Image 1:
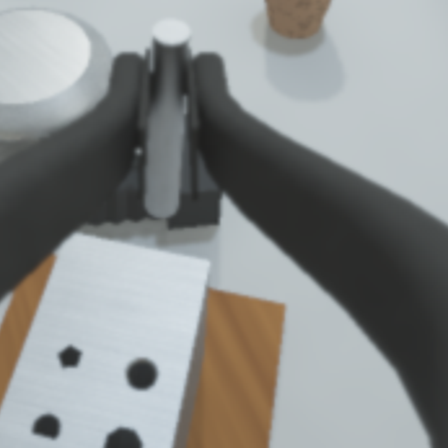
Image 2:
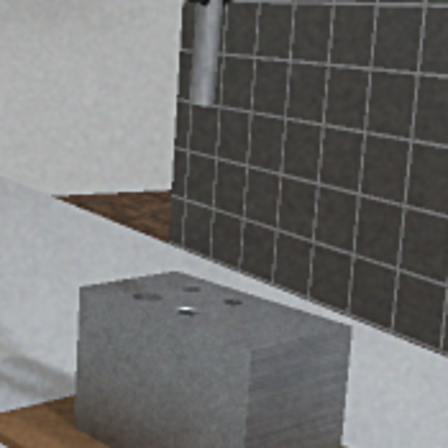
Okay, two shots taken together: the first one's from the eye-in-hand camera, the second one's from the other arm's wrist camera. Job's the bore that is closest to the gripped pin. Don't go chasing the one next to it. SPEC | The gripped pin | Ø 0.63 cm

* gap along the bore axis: 55 mm
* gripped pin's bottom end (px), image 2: (201, 103)
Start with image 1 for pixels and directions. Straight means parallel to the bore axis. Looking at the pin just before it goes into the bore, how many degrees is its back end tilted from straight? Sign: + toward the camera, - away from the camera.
-3°
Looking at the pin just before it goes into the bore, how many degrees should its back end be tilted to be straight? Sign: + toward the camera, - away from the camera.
+3°
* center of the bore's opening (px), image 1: (141, 373)
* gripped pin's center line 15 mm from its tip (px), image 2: (206, 43)
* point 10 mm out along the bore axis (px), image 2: (190, 274)
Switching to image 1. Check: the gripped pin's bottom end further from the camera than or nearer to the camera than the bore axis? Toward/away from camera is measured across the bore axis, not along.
further
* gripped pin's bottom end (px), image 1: (161, 204)
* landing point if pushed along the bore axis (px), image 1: (159, 363)
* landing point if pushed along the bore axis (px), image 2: (187, 316)
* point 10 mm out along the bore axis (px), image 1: (141, 348)
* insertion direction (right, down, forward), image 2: [-0.03, 0.98, 0.20]
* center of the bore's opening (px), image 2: (188, 311)
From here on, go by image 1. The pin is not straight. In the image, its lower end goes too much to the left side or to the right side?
left
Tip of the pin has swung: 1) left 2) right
1
